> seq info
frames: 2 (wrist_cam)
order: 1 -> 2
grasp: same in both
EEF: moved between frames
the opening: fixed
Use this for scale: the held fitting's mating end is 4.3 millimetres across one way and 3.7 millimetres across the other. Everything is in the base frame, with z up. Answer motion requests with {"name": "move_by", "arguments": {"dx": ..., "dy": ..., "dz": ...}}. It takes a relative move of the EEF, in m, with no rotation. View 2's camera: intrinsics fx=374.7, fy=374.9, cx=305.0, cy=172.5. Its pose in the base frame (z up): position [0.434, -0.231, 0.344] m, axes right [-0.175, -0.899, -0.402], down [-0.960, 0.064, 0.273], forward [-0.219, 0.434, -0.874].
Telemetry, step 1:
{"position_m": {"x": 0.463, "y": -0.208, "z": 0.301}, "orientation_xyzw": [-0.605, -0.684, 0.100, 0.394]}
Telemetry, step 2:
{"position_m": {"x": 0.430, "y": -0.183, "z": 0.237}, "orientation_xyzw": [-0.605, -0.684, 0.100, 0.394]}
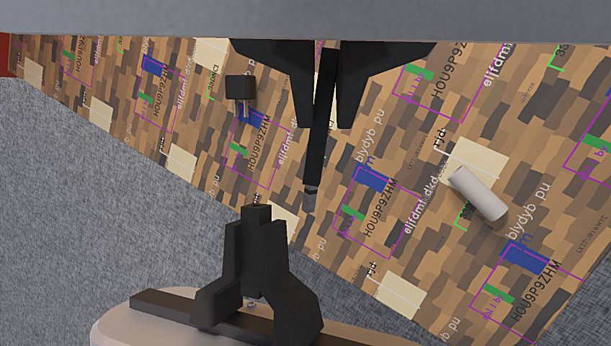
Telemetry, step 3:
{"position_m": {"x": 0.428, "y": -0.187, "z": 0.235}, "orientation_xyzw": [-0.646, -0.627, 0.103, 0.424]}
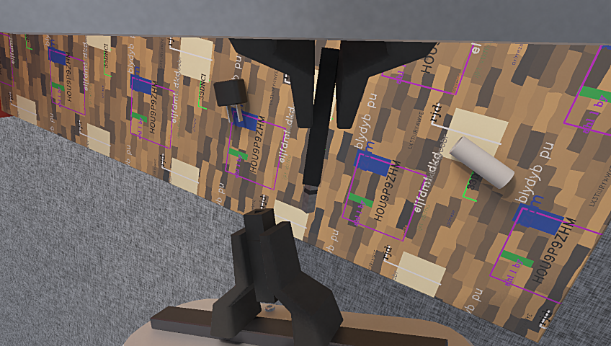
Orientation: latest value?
[-0.646, -0.627, 0.103, 0.424]
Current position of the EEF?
{"x": 0.428, "y": -0.187, "z": 0.235}
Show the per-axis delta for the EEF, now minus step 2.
{"x": -0.002, "y": -0.004, "z": -0.002}
